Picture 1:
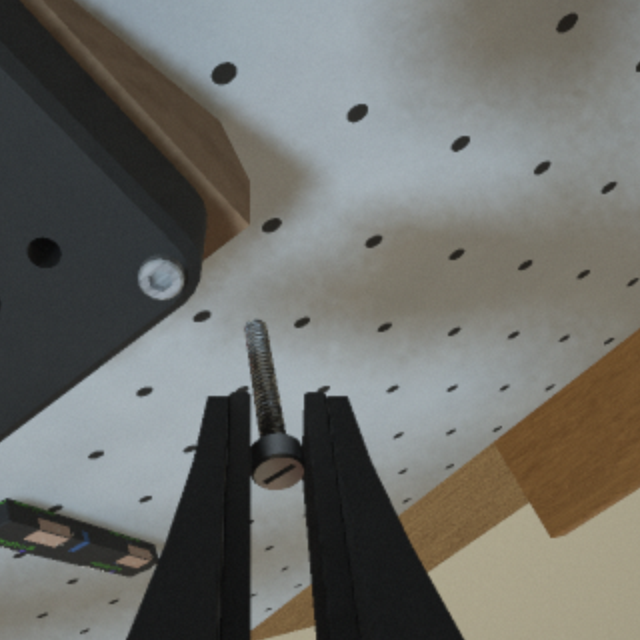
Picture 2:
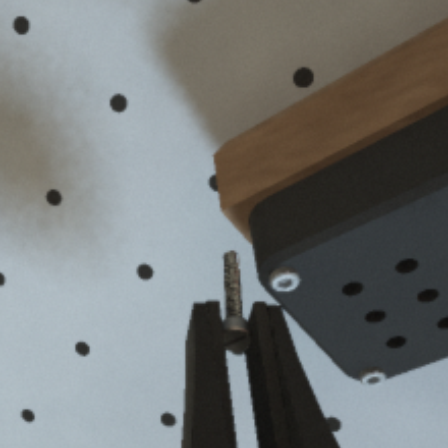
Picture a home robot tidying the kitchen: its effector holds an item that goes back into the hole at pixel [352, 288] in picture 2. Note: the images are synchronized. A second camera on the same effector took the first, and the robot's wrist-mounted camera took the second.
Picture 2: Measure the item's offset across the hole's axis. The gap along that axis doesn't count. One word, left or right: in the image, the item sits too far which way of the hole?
left
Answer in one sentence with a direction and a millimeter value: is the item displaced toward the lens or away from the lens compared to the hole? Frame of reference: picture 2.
It is displaced 18.1 mm toward the lens.
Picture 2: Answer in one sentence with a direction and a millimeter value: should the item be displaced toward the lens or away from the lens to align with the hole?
It should be displaced 18.1 mm away from the lens.
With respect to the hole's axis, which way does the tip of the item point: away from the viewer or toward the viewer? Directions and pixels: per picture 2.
away
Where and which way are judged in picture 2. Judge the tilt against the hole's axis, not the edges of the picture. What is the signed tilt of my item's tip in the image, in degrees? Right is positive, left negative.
2°
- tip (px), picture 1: (255,327)
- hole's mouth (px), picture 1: (44,253)
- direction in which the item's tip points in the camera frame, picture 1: [-0.10, -0.57, 0.82]
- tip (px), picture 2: (231,256)
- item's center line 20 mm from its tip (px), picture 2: (234,328)
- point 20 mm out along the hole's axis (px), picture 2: (375,372)
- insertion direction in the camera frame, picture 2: [0.02, -0.75, 0.66]
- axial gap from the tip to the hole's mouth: 1.4 mm
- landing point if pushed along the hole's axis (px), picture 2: (230,250)
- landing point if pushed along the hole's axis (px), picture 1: (255,321)
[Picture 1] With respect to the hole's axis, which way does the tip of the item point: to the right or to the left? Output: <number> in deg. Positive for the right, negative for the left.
-8
